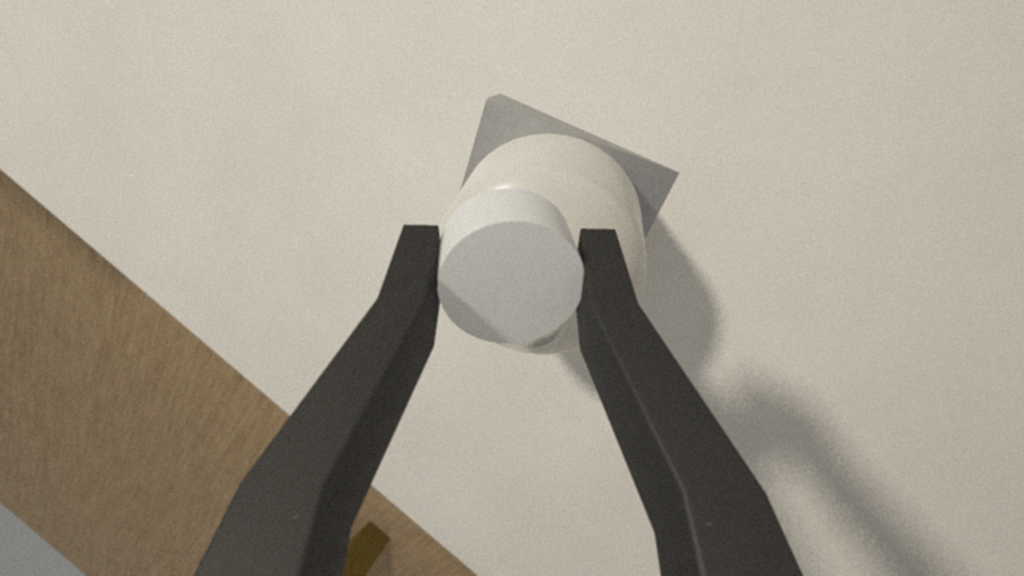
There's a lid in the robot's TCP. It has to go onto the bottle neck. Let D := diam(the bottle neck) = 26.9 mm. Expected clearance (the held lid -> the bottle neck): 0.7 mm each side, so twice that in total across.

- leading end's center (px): (506, 248)
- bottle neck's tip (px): (525, 318)
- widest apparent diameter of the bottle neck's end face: 86 px
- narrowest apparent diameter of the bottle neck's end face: 70 px
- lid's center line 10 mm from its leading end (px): (509, 270)
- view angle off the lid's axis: 30.4 degrees
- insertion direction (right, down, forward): [0.15, -0.50, 0.85]
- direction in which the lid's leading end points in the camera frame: [-0.09, -0.55, 0.83]
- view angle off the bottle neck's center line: 35.1 degrees
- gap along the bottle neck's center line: 14.9 mm
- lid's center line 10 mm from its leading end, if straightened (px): (498, 268)
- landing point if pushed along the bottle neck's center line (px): (515, 224)
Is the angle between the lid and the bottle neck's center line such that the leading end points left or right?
left
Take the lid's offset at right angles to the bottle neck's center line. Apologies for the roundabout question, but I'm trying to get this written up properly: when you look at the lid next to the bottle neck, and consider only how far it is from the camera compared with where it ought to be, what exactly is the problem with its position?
It's too close to the camera
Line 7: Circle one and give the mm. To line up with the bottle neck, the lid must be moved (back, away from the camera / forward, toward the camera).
Back, away from the camera, 29.0 mm
